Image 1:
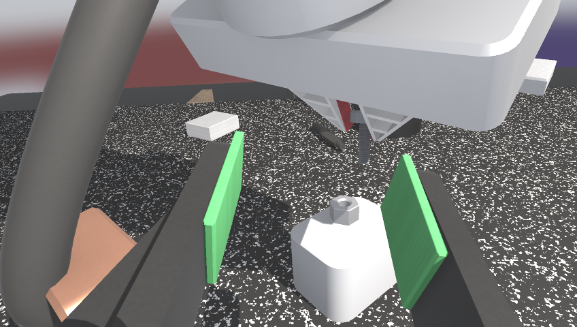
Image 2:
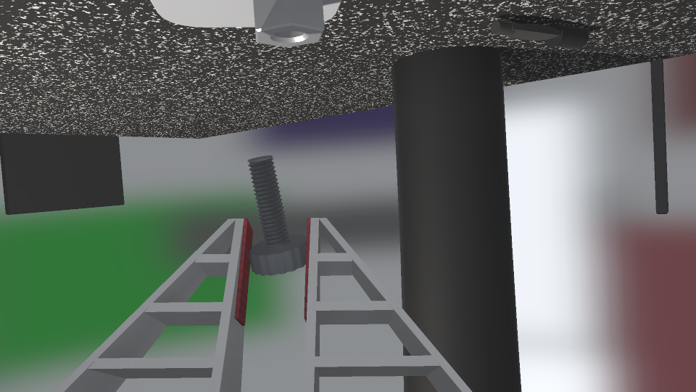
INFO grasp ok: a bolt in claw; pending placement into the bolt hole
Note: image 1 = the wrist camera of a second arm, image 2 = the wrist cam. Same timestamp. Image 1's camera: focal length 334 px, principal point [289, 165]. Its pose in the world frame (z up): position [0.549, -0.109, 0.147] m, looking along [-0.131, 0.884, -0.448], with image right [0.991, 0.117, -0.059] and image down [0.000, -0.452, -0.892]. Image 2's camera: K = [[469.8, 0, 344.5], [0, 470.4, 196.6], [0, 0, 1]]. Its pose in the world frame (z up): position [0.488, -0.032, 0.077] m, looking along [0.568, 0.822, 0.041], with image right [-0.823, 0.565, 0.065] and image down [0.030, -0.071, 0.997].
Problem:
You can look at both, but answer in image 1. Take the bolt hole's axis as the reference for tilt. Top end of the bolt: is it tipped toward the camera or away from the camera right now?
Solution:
away
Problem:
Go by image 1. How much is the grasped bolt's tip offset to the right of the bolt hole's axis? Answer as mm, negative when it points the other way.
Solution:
+9
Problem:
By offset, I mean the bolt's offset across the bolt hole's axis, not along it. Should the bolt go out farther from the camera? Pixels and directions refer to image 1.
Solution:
Yes
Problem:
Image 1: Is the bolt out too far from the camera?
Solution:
No
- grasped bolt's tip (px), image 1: [363, 162]
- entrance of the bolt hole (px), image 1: [344, 202]
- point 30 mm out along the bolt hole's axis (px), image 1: [345, 152]
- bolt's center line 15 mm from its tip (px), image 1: [364, 133]
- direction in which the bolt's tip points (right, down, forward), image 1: [0.02, 0.97, 0.26]
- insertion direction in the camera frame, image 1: [0.06, 0.89, 0.45]
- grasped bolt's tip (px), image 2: [259, 157]
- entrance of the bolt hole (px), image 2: [289, 37]
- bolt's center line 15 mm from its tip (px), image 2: [273, 221]
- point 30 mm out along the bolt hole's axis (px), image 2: [298, 176]
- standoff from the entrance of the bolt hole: 25 mm
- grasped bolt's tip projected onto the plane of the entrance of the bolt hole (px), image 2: [251, 44]
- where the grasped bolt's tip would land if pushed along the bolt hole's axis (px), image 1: [361, 205]
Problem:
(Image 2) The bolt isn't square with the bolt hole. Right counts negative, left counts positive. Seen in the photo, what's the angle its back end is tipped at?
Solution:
-7°
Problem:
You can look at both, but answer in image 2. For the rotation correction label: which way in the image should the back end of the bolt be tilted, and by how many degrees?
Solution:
Left, 7°
